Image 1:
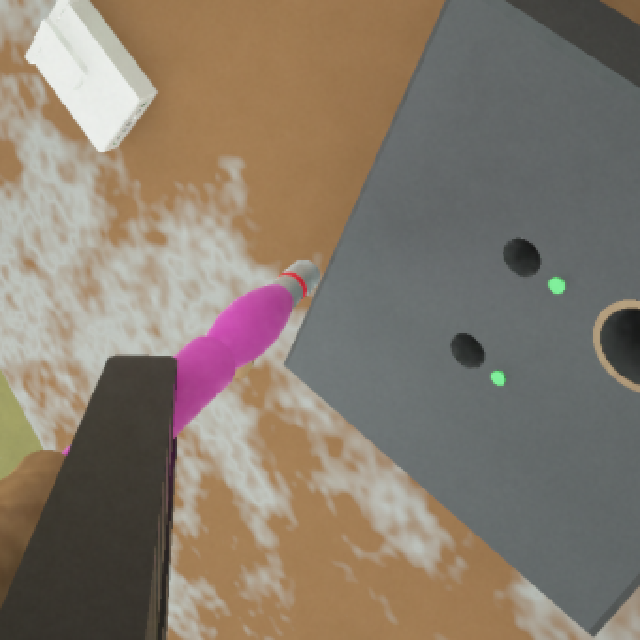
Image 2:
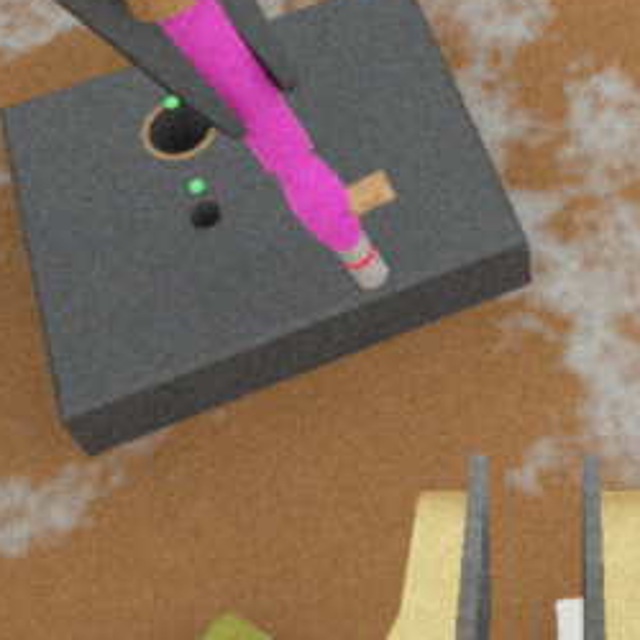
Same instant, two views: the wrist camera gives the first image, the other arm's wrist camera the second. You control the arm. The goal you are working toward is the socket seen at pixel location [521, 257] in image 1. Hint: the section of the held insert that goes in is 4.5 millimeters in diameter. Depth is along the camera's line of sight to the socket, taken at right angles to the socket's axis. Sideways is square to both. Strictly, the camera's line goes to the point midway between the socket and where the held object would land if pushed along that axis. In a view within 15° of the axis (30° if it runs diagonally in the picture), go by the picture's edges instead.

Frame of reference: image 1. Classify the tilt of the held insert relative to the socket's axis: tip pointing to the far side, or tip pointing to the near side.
far side
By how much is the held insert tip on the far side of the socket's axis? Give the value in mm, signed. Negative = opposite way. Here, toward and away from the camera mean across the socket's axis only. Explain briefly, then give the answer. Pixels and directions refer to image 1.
Image 1: tip at [306, 273], socket at [521, 257]
Image 2: tip at [373, 276], socket at [205, 214]
Let g be the gap along the axis, d the offset away from image 1's camera, and s the offset downward in image 1
s ≈ -14.3 mm
In image 1 it looks 24.7 mm out along the axis: 0.6 g + 0.79 d + 0.06 s = 24.7
In image 2 it looks -18.6 mm out along the axis: 0.55 g - 0.39 d + 0.73 s = -18.6
Solving: g = 5.3 mm, d = 28.4 mm
=> +28.4
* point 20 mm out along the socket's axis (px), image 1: [436, 323]
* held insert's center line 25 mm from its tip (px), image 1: [228, 345]
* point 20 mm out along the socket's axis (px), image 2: [174, 145]
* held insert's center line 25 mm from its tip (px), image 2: [302, 175]
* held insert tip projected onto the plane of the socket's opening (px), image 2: [378, 292]
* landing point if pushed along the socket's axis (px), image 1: [328, 259]
